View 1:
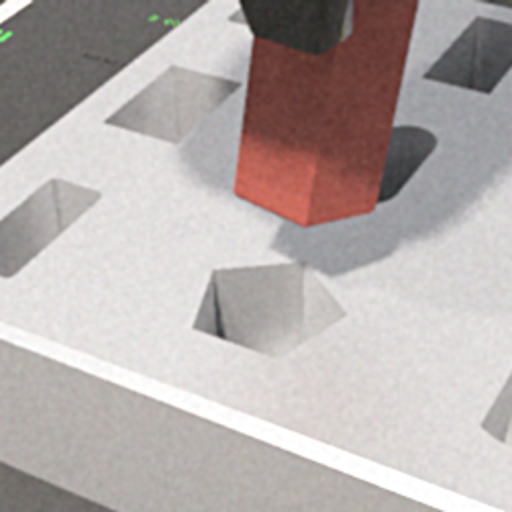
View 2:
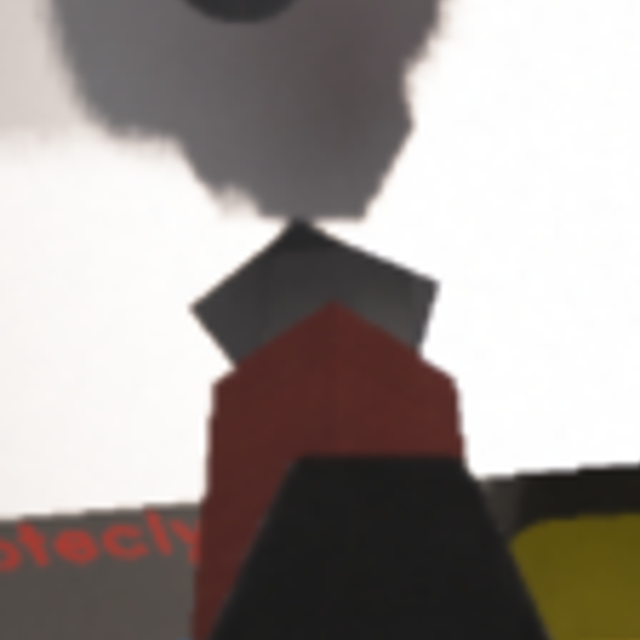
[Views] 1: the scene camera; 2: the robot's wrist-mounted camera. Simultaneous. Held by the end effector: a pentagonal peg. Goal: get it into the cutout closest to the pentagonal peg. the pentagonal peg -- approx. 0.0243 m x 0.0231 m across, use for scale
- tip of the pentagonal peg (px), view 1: (303, 196)
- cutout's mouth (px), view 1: (266, 305)
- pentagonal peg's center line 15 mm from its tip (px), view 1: (317, 112)
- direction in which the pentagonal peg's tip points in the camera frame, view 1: [-0.13, 0.76, 0.64]
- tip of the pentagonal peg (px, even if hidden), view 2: (335, 408)
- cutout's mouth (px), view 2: (320, 325)
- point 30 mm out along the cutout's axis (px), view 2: (314, 537)
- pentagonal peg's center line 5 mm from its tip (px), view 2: (336, 438)
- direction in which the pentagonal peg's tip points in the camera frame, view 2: [-0.04, -0.70, 0.71]
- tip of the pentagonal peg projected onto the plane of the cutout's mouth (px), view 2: (338, 270)
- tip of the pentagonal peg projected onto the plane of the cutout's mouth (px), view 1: (301, 288)

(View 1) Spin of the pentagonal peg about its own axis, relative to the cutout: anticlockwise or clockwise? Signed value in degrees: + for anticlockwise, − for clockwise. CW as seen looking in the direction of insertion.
-8.0

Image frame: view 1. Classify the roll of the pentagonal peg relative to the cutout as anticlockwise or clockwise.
clockwise

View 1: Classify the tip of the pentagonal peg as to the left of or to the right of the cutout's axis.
right

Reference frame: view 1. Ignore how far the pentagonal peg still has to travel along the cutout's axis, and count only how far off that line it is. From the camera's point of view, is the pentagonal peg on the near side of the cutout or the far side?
The far side.

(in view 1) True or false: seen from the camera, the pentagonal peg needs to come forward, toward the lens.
True

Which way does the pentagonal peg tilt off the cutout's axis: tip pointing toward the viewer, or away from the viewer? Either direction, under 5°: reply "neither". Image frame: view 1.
toward

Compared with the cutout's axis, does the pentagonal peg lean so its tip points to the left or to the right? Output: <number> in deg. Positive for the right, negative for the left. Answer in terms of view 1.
-8.0

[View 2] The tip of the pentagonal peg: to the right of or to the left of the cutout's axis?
right
